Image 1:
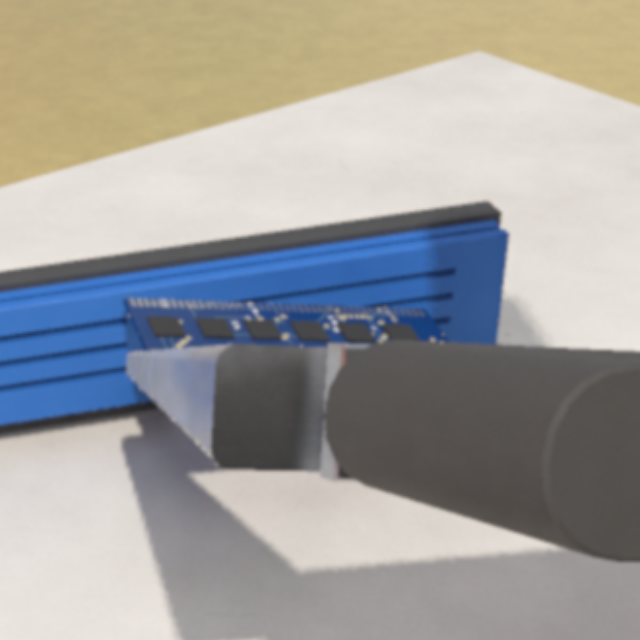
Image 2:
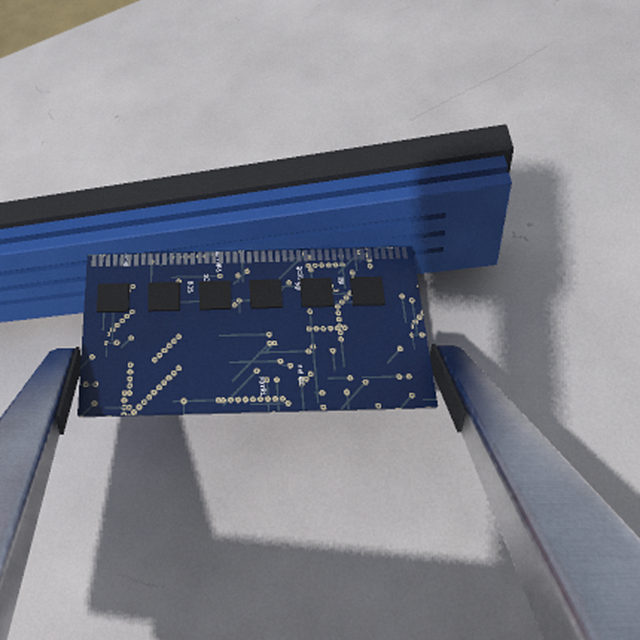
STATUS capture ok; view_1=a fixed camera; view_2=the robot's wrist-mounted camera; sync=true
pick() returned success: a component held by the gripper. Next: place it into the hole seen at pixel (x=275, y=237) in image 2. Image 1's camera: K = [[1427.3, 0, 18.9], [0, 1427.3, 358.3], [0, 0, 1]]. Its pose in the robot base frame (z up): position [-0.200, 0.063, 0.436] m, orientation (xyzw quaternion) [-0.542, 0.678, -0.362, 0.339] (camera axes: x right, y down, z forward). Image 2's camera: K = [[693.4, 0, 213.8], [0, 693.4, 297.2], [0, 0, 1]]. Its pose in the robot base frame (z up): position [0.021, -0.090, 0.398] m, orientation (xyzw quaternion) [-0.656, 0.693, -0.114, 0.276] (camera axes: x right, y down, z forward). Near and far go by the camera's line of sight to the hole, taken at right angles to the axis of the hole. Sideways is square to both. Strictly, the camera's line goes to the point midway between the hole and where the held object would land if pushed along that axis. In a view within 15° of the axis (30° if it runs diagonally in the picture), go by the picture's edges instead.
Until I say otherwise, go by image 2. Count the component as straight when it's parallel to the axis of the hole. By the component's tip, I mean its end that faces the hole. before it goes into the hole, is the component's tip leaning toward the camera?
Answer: yes
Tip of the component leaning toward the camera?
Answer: Yes
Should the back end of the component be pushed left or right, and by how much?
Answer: Left, 2°
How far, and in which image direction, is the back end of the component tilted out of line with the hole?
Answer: 2° to the right
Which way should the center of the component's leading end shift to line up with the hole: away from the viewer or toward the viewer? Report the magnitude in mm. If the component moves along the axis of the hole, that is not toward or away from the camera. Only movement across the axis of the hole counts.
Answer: toward, 2 mm
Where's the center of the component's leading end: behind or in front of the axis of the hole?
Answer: behind
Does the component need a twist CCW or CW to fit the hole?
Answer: It needs a 13° twist CCW.
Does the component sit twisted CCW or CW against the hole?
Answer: It sits twisted 13° CW.
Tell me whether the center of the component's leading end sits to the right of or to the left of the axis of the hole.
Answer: left
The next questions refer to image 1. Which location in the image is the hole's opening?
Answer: [300, 294]
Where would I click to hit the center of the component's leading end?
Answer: [278, 305]
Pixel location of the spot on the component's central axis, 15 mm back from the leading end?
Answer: [296, 336]
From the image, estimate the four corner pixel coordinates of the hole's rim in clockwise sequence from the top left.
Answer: [147, 314], [450, 268], [449, 275], [147, 321]
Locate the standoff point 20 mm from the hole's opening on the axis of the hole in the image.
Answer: [326, 327]
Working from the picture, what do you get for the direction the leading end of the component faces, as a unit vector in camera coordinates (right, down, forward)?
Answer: [-0.20, -0.60, 0.78]
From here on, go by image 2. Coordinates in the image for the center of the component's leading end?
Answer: [249, 251]
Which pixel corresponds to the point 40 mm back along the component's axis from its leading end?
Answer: [256, 385]
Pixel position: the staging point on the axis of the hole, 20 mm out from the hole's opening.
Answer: [278, 297]
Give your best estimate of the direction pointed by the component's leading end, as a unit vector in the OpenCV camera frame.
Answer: [-0.02, -0.91, 0.42]
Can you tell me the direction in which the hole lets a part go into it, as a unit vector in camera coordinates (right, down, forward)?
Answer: [0.01, -0.85, 0.53]
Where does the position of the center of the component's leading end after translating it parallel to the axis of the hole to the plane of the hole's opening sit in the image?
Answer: [249, 242]
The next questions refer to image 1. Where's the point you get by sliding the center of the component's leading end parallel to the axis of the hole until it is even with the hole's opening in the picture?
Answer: [274, 300]
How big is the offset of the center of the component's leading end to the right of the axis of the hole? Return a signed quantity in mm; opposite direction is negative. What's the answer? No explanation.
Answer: -7
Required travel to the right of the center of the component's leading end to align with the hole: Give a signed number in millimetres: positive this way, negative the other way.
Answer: 7
